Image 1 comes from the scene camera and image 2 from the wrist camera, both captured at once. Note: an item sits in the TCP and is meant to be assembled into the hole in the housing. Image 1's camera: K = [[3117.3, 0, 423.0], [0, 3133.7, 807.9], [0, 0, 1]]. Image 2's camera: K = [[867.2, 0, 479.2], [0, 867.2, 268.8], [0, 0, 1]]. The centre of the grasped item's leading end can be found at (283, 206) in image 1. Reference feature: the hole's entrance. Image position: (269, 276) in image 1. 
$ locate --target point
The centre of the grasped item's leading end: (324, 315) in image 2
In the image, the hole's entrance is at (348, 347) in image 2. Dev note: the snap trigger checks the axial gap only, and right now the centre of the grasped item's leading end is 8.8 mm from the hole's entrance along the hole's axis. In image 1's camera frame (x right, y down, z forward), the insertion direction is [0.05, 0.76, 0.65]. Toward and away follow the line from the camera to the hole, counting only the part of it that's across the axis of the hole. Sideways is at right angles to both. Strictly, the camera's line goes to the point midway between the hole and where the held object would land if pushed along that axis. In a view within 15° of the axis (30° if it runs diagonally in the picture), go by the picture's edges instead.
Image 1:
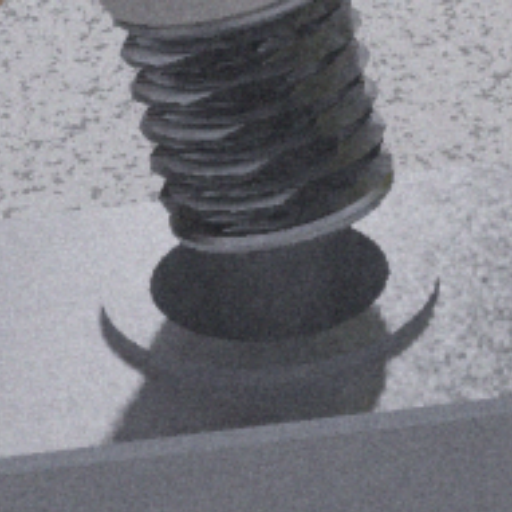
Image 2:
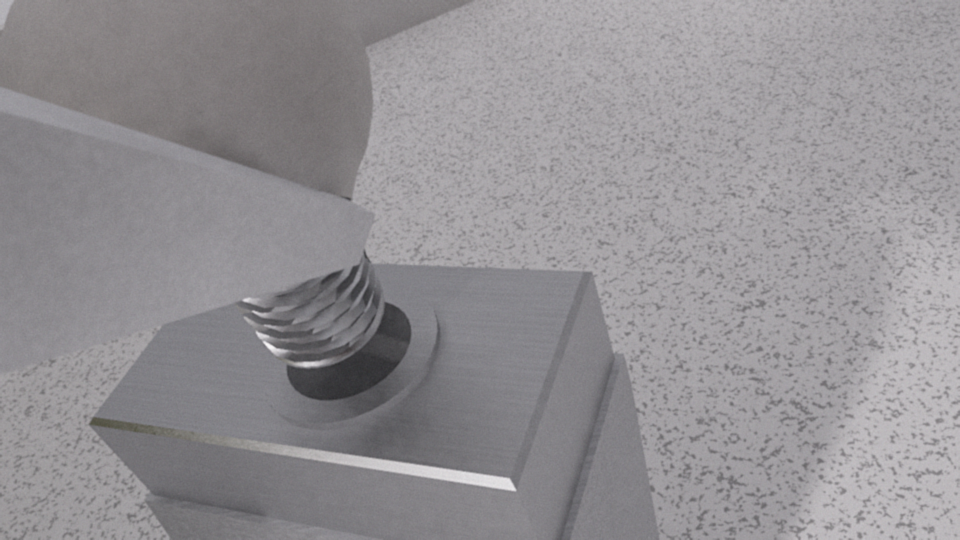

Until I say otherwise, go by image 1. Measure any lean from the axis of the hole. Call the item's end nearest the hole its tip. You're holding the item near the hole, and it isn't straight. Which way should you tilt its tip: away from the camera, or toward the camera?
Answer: away

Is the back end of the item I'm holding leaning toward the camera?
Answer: No.

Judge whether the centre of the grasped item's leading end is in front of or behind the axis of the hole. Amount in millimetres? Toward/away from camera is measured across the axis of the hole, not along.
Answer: 0.5 mm in front

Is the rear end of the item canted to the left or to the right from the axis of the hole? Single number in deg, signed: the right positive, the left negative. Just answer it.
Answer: -8

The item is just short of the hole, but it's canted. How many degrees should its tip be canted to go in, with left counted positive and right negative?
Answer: +8°

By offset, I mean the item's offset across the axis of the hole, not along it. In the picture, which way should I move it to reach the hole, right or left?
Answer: left

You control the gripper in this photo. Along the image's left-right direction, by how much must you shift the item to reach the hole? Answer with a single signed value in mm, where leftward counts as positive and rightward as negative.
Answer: +2.2 mm
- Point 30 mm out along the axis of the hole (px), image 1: (245, 25)
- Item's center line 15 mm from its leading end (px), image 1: (250, 75)
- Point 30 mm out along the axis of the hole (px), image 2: (287, 236)
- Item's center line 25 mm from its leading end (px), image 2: (277, 234)
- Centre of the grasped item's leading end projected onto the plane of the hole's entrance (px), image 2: (340, 344)
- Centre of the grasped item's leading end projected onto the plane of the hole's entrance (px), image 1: (289, 277)
